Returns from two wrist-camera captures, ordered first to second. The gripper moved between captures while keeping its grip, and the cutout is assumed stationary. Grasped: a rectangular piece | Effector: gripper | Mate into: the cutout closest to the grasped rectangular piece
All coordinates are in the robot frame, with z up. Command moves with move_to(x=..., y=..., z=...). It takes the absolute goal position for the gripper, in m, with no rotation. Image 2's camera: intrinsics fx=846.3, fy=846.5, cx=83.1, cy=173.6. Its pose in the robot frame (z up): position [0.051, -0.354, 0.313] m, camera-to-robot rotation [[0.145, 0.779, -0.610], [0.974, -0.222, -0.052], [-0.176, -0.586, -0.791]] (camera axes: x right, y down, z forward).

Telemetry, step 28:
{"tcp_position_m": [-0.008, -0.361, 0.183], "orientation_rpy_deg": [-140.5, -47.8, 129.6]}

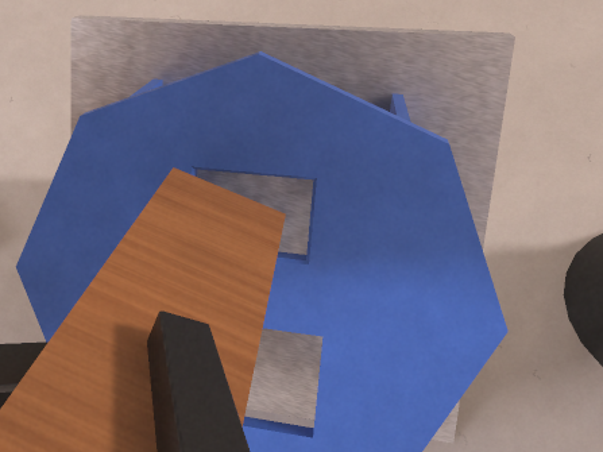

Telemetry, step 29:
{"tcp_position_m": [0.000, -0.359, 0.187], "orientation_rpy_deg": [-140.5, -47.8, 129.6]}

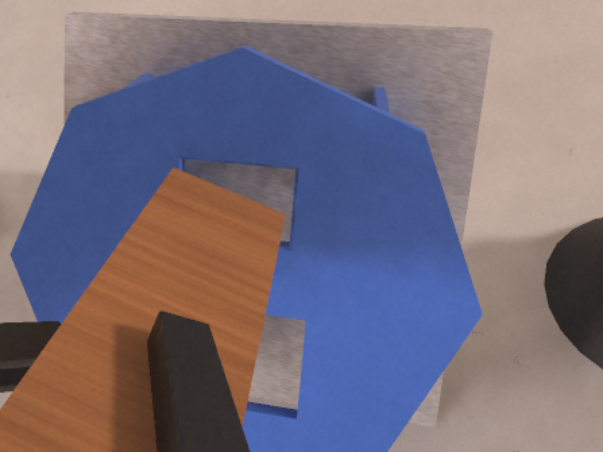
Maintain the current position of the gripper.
move_to(x=0.000, y=-0.359, z=0.187)
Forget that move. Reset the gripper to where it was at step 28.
move_to(x=-0.008, y=-0.361, z=0.183)
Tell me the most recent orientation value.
[-140.5, -47.8, 129.6]
